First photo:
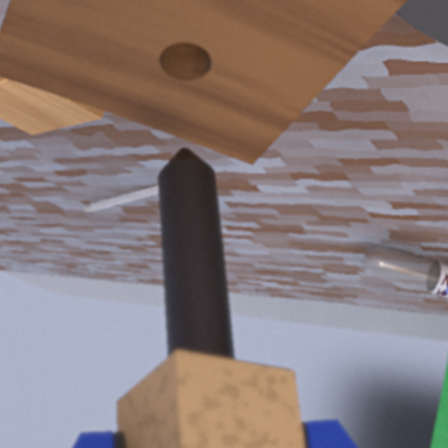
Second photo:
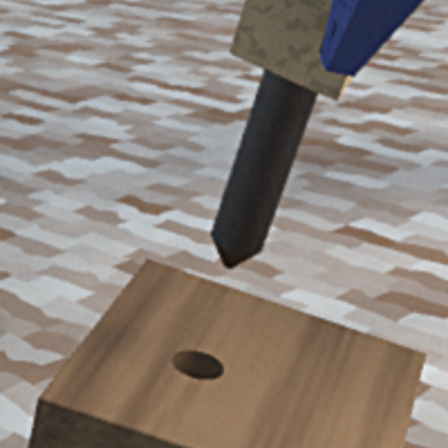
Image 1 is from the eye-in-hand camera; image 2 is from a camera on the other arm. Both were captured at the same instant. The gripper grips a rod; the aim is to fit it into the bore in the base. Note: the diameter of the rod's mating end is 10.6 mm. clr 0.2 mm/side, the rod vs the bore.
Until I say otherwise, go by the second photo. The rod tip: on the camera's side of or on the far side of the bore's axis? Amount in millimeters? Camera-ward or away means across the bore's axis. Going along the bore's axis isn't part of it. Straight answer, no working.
Camera's side, 1 mm

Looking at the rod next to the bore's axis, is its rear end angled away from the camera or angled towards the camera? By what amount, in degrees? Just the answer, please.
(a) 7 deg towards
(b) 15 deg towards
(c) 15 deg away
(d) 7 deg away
a
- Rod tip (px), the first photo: (184, 151)
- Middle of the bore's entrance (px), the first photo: (185, 61)
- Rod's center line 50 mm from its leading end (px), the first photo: (204, 403)
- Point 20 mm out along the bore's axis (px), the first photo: (178, 132)
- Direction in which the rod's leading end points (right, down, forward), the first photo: [-0.03, -0.88, 0.46]
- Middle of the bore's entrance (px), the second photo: (198, 365)
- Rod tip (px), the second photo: (228, 265)
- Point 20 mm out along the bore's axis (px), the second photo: (220, 282)
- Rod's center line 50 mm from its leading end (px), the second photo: (304, 42)
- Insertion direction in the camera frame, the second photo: [-0.31, 0.84, 0.46]
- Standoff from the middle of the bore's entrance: 25 mm
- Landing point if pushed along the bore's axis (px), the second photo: (200, 368)
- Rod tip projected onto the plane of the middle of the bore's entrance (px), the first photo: (192, 61)

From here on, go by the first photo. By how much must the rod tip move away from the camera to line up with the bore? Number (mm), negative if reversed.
0

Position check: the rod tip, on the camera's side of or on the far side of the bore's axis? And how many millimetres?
0 mm

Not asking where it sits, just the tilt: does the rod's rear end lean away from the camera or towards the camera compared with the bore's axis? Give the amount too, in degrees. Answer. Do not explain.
Towards, 1 deg

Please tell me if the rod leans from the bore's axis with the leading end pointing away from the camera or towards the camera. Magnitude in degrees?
Away, 1 deg
